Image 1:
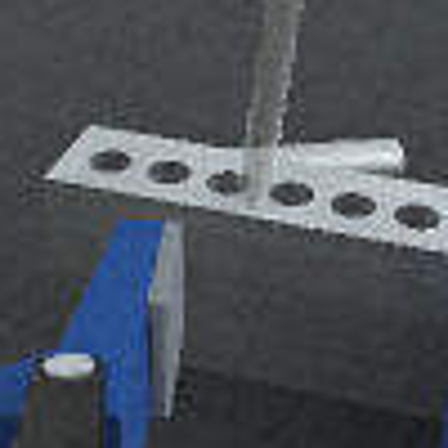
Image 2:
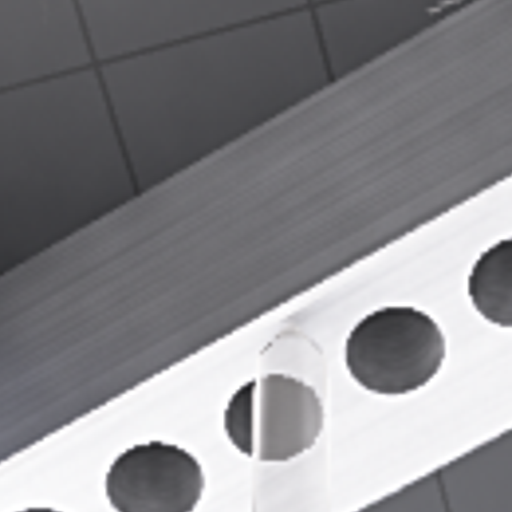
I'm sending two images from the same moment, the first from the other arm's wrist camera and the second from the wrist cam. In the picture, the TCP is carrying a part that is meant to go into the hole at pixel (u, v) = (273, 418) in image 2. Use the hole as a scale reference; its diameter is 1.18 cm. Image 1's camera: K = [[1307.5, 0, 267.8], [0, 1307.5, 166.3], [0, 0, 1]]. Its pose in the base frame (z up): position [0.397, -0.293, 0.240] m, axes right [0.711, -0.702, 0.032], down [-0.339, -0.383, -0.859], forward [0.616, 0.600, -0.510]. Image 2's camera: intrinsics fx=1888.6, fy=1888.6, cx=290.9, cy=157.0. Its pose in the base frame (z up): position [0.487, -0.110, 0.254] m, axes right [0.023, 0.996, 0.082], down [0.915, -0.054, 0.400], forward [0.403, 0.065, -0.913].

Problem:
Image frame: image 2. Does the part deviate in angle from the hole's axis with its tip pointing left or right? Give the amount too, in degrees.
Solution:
5° right
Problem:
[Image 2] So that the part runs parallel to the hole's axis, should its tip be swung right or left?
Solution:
left
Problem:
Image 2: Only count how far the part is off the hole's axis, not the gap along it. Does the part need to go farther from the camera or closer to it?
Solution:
Farther from the camera, by 11 mm.
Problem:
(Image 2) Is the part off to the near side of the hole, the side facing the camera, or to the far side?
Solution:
near
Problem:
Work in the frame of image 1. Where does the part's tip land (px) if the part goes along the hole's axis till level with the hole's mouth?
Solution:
(251, 206)
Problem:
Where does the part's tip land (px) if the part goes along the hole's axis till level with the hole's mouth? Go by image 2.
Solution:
(291, 329)
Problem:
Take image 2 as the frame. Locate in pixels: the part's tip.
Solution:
(291, 330)
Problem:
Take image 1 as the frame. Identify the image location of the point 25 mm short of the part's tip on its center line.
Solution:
(265, 119)
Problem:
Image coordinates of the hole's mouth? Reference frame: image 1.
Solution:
(290, 193)
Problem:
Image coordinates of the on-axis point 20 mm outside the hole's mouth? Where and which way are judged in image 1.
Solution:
(293, 125)
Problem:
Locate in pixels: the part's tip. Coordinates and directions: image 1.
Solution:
(251, 205)
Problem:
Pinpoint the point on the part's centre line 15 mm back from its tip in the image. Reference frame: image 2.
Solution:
(291, 407)
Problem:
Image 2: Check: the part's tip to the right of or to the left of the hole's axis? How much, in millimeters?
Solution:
4 mm right
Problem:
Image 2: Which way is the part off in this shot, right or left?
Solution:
It's off to the right.
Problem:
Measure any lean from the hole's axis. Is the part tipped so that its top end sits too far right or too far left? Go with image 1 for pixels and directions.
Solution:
right
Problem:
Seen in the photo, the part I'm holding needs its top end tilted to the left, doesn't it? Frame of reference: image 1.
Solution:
Yes
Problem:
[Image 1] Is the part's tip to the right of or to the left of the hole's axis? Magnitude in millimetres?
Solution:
10 mm left
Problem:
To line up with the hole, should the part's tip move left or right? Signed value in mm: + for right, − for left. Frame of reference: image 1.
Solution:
10
